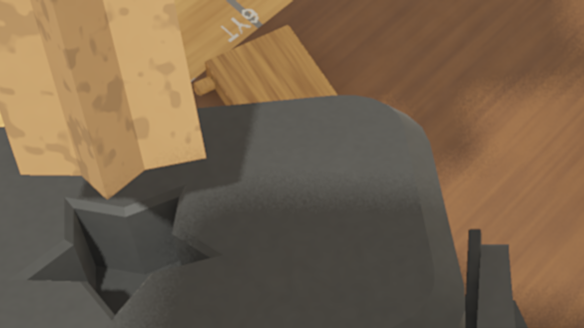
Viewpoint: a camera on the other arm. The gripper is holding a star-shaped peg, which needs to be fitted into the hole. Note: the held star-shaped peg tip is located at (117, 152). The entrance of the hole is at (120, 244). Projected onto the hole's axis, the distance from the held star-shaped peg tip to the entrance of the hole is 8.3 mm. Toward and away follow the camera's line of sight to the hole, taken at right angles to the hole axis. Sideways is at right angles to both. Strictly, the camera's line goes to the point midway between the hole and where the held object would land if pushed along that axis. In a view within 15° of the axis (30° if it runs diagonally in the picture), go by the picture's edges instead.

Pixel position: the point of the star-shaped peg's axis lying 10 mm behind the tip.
(85, 30)
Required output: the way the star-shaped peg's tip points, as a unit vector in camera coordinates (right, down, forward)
[-0.01, 0.80, 0.60]
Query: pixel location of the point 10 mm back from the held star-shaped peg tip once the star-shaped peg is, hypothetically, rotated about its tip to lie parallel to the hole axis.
(81, 39)
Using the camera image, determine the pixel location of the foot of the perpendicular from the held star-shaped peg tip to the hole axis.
(92, 165)
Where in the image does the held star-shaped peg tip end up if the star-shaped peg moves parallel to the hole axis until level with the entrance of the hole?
(143, 230)
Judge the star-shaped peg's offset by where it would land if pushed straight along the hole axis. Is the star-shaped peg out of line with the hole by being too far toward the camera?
No
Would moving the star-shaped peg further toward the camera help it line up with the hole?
Yes
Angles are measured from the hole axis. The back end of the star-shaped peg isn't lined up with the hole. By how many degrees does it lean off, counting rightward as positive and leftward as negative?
+3°
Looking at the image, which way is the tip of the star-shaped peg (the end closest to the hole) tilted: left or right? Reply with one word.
left
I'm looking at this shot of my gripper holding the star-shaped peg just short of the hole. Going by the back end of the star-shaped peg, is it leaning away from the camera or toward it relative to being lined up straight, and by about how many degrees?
Away from the camera, 8°
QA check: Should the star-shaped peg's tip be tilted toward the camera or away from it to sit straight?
The tip should be tilted 8° away from the camera.
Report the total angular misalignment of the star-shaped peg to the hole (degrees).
8 degrees
